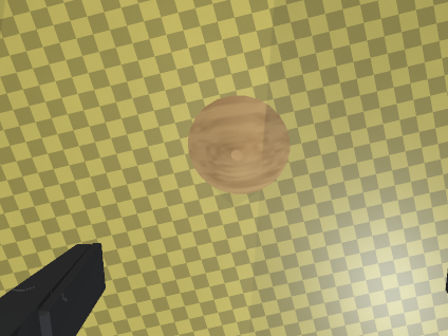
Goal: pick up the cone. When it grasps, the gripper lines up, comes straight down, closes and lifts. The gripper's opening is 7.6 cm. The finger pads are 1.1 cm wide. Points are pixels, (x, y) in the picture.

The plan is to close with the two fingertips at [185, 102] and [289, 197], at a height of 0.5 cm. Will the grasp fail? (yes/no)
yes
